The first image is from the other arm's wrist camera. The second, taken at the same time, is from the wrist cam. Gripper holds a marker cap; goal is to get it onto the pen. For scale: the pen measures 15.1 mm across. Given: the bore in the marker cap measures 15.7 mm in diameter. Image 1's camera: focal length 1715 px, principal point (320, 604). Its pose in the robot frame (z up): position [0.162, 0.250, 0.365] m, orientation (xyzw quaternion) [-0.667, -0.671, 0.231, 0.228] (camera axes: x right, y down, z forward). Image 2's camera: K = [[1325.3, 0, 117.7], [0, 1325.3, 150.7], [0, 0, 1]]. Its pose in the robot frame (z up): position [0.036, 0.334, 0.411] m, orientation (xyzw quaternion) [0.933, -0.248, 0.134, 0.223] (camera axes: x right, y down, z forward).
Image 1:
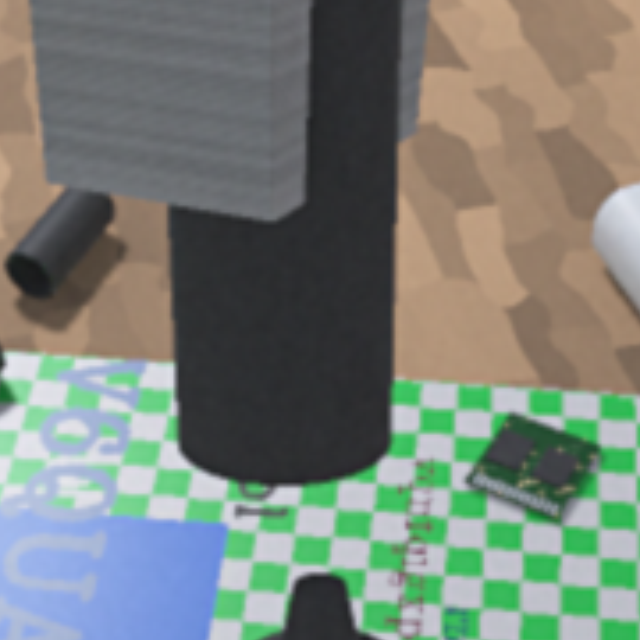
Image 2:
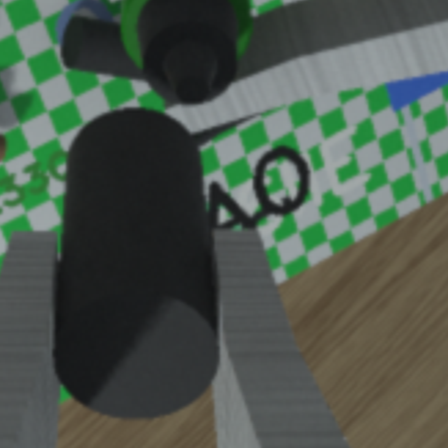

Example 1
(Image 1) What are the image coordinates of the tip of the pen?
(320, 584)

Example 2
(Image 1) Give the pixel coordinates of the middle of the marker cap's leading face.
(284, 443)

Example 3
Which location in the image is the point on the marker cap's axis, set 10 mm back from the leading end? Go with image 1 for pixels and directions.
(283, 331)

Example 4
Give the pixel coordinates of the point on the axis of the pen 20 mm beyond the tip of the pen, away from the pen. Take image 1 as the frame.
(320, 353)

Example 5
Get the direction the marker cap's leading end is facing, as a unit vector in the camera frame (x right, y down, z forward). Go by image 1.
[0.00, 0.88, 0.48]

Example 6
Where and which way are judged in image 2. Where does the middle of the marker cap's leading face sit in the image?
(134, 164)

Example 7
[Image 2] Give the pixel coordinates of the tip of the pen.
(192, 90)

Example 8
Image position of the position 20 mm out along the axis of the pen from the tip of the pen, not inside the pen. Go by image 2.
(199, 169)

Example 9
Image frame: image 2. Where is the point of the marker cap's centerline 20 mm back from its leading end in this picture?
(135, 253)

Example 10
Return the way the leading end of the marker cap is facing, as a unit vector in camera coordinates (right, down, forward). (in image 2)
[0.00, -0.53, 0.85]

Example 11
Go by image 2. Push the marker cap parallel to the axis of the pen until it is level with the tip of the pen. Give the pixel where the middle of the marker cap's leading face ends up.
(133, 133)

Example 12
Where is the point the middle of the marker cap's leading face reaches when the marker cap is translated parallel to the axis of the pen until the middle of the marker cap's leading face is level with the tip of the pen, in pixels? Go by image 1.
(285, 530)

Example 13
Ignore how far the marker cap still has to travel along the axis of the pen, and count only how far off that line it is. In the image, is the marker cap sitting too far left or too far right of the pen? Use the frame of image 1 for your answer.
Left

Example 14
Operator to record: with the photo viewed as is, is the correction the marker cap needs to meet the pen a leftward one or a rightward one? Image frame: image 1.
Rightward

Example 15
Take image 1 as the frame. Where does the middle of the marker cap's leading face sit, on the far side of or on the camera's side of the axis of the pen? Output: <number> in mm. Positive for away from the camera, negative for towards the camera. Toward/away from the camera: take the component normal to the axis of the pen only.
10.1

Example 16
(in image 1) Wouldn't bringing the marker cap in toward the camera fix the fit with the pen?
Yes

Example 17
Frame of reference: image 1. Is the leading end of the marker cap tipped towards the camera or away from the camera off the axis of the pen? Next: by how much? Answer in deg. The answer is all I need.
0°

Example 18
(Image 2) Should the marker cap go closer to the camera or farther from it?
Closer
